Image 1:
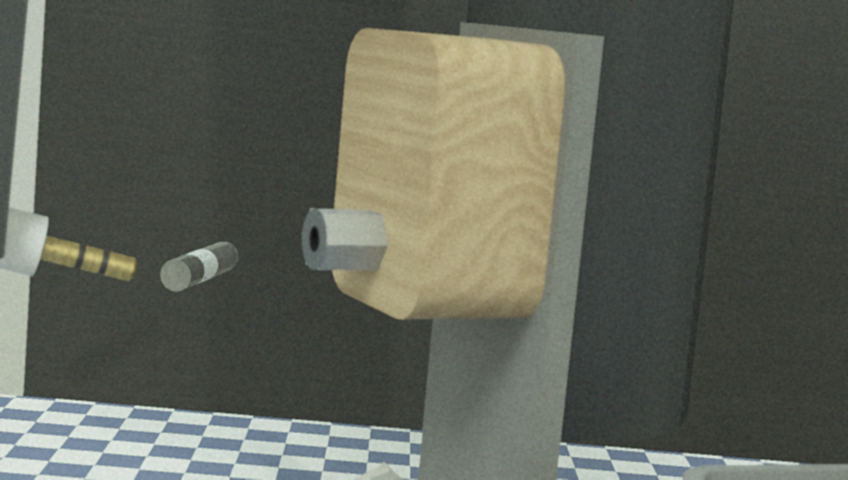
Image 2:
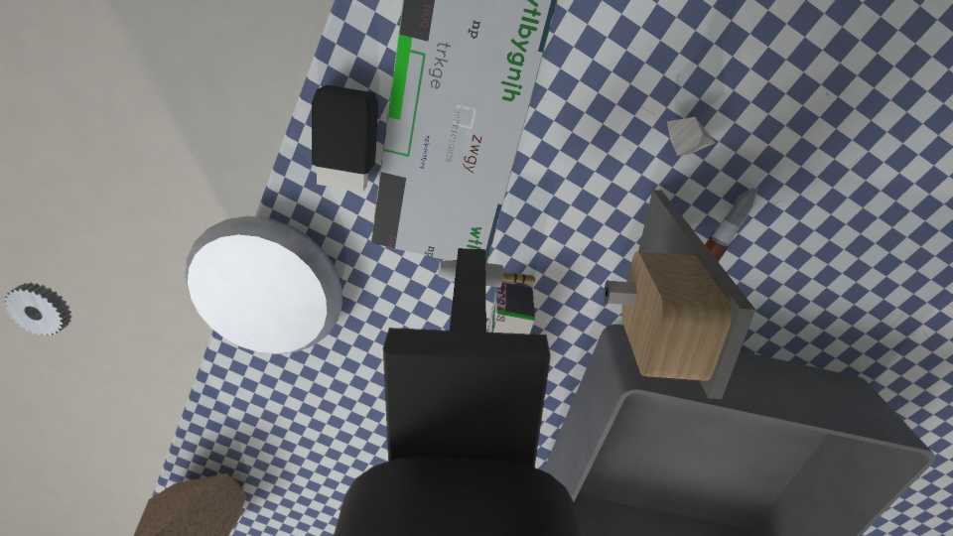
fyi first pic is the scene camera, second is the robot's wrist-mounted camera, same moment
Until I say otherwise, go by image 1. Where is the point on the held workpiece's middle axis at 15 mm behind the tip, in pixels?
x=32, y=244
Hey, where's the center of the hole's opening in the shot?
x=314, y=239
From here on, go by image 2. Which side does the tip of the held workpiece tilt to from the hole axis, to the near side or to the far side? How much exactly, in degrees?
far side, 15.4 deg
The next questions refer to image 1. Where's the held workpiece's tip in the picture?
x=134, y=270
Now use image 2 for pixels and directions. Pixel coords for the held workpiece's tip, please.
x=533, y=279
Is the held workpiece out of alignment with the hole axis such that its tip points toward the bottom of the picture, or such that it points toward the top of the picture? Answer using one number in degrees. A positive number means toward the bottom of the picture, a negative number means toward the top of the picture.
+2.3
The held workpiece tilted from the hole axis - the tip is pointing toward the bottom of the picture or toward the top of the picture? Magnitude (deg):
down, 2.3 deg
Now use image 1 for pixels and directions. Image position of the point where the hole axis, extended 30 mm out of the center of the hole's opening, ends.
x=124, y=236
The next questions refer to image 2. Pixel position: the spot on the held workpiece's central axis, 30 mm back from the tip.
x=460, y=271
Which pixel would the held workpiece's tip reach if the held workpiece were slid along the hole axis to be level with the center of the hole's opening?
x=604, y=284
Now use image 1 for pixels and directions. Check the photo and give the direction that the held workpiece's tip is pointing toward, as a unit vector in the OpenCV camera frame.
[0.91, 0.25, 0.33]
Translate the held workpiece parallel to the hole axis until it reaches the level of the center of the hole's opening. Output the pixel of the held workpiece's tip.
x=311, y=270
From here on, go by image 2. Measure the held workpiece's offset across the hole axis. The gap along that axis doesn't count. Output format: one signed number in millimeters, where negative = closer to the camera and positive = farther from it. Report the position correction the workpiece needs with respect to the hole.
-4
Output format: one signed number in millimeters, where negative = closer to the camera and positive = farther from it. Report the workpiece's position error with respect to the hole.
4
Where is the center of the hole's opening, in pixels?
x=606, y=291
